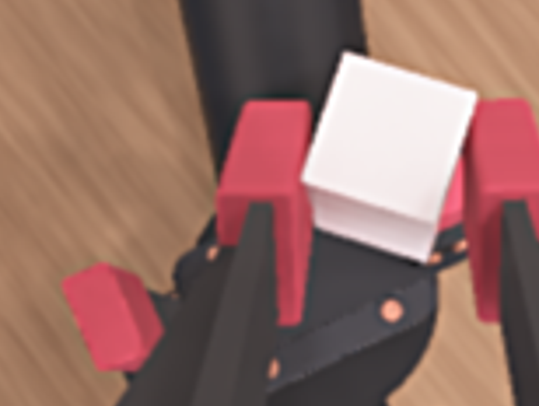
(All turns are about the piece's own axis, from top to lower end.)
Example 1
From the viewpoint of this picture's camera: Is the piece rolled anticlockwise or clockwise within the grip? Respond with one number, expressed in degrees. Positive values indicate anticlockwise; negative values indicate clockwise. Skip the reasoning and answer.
-19

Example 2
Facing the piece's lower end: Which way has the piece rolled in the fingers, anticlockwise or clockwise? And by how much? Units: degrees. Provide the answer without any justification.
anticlockwise, 19°

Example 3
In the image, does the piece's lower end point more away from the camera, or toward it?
away
